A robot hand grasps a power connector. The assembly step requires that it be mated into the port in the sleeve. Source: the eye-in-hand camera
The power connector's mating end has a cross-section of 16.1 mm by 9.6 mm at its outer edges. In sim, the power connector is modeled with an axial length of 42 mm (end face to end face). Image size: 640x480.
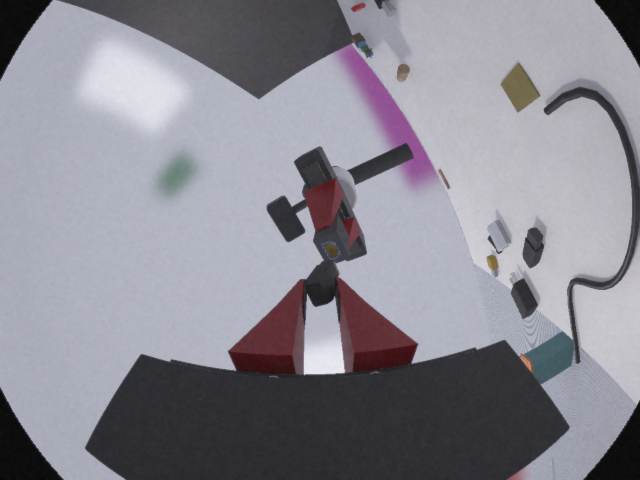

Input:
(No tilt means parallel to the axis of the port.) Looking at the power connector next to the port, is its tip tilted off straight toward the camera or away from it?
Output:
Its tip is tilted off away from the camera.

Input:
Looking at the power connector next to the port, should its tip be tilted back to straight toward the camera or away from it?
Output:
Its tip should be tilted back toward the camera.

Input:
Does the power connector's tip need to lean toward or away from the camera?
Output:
It needs to lean toward the camera.

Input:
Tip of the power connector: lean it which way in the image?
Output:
Left
